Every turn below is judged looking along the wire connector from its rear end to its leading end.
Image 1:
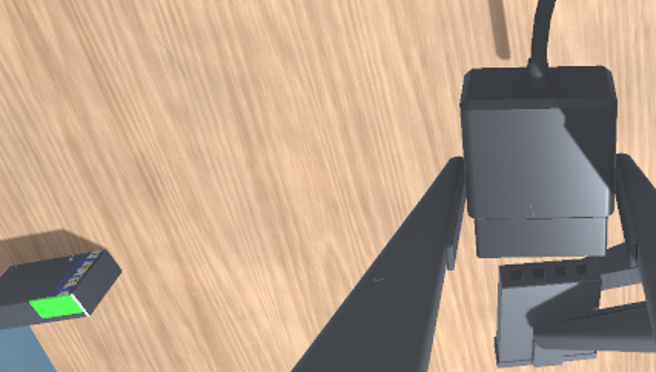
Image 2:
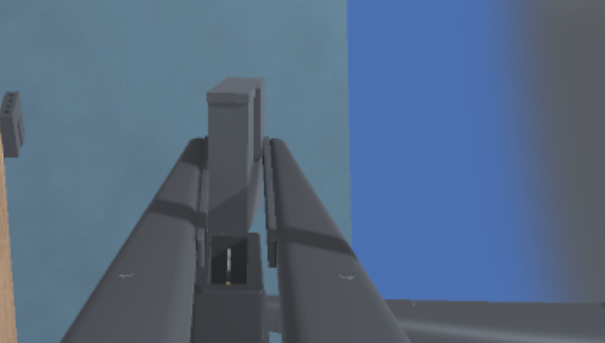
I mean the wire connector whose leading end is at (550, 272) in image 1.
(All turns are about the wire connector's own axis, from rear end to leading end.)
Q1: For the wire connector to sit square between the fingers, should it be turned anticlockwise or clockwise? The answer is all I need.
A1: Anticlockwise
